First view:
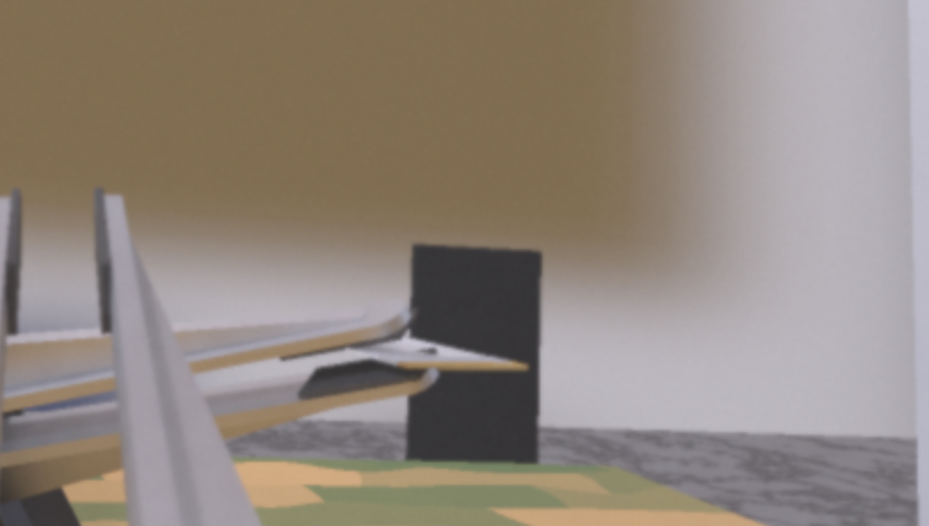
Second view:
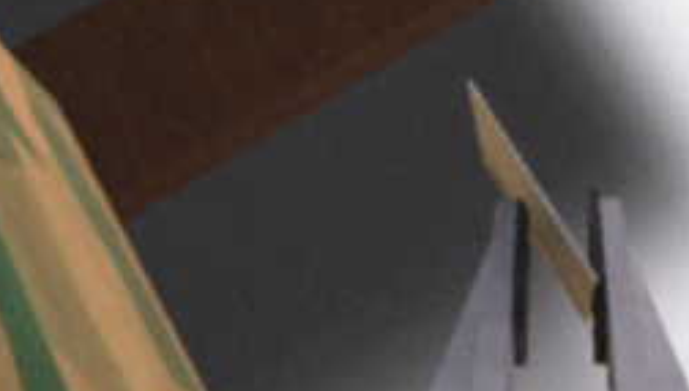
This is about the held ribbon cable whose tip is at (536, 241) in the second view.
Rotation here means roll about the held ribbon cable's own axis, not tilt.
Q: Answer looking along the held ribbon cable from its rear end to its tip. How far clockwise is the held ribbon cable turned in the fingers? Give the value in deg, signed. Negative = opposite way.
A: -32
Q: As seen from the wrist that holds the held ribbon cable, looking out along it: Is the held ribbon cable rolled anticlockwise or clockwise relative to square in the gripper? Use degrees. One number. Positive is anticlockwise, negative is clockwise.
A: +32
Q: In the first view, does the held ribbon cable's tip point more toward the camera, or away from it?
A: toward
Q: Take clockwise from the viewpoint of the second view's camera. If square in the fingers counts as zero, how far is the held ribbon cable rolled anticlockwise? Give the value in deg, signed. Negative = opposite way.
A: +32
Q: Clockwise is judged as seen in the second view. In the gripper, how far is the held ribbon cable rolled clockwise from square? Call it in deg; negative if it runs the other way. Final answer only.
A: -32
